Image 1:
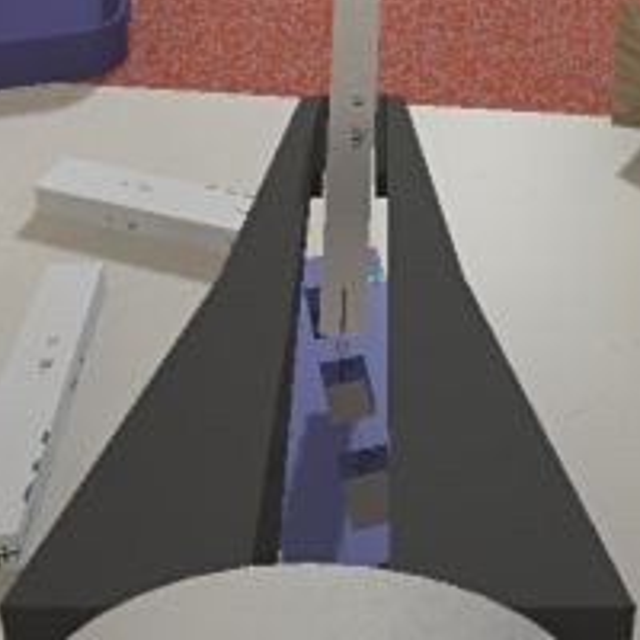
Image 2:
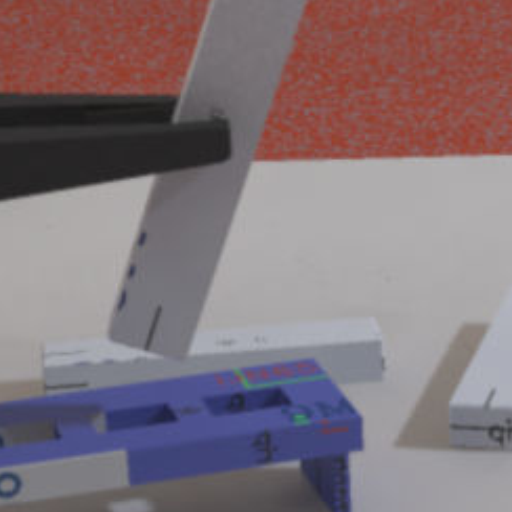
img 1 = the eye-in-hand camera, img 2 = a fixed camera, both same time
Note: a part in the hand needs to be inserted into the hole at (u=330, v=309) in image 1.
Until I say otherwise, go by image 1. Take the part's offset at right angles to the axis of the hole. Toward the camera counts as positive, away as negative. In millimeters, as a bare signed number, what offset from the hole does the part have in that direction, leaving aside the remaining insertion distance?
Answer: 18.6
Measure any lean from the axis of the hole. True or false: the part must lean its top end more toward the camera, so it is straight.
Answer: True
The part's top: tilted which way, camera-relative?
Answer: Away from the camera.
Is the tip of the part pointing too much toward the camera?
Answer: Yes
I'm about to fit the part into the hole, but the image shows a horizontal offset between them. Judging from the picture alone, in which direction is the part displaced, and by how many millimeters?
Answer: Right, 2.9 mm.
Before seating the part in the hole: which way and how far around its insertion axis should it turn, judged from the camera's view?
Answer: counterclockwise 13°
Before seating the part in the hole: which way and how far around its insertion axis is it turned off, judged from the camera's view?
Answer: clockwise 13°
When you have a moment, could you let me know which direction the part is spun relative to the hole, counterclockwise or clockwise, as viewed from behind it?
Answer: Clockwise
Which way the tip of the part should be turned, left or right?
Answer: It should be turned to the right.
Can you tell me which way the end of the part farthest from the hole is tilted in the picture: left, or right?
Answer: Right
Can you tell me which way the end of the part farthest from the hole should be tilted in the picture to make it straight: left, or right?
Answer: Left
